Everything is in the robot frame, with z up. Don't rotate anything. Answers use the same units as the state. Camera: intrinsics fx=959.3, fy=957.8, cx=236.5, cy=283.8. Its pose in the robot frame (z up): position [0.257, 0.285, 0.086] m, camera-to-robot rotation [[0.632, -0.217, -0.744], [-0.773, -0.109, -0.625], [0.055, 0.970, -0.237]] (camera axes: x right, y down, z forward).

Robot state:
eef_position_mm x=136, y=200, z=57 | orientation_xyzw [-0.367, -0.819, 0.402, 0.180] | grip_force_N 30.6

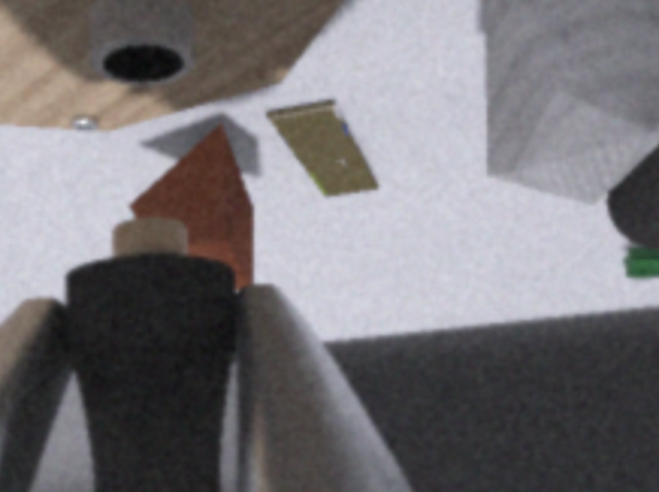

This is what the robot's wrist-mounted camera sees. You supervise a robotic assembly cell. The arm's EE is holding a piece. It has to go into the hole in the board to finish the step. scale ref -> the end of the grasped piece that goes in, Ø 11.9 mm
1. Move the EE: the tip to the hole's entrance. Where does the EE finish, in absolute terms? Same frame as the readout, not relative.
x=136, y=200, z=28

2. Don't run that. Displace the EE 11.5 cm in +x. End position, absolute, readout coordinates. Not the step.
x=251, y=200, z=57

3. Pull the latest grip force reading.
30.6 N
